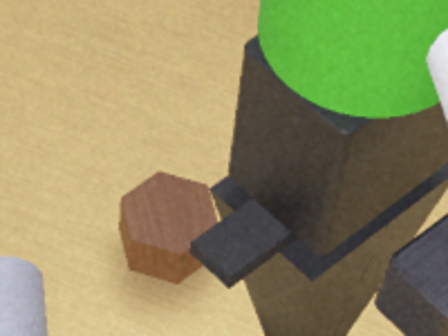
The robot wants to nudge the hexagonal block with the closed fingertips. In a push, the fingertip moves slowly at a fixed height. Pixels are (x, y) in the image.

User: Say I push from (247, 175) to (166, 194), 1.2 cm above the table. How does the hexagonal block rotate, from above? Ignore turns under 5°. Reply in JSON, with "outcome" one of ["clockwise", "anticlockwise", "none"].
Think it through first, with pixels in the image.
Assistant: In the image, it goes mostly left.
The center of mass is at (168, 227). Projected to the push's height, it's at (168, 222).
The push's line passes above the center of mass.
Pushing left, above the center of mass, turns it counterclockwise.
Answer: {"outcome": "anticlockwise"}
